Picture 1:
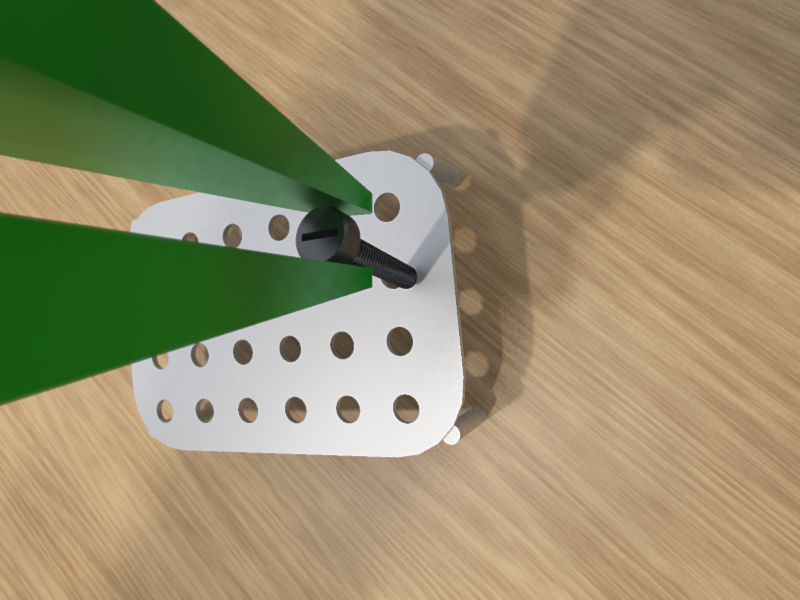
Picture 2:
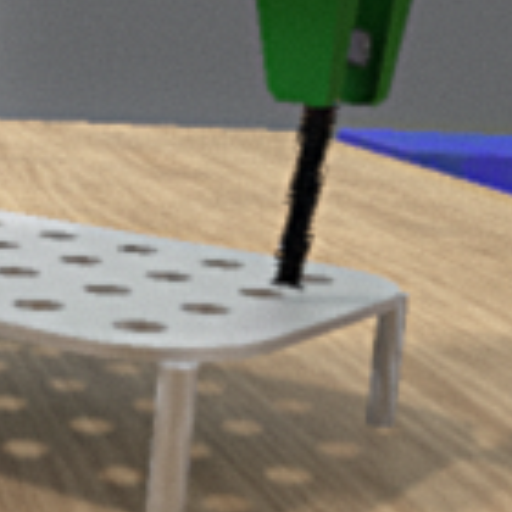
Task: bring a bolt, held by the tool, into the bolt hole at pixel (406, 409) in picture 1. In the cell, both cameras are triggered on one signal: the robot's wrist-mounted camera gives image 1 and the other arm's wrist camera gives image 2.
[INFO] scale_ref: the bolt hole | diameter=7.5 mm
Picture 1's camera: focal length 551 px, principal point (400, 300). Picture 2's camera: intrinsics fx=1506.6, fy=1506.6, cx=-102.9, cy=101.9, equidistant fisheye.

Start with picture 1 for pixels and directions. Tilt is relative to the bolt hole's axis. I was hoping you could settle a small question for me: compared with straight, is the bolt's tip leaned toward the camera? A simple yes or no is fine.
No

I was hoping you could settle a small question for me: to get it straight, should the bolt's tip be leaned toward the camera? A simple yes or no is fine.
Yes

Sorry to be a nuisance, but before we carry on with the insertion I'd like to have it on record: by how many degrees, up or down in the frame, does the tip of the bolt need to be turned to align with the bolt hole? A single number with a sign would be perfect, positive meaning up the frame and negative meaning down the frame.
+10°

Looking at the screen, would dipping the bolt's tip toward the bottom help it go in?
No

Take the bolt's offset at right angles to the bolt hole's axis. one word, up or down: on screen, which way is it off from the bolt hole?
up

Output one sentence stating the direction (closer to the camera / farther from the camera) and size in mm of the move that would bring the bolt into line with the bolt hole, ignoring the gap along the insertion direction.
Move it 9.3 mm farther from the camera.

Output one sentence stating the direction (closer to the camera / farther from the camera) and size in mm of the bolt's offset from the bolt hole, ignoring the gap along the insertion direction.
The bolt is 9.3 mm closer to the camera.

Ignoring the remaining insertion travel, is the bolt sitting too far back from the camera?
No.
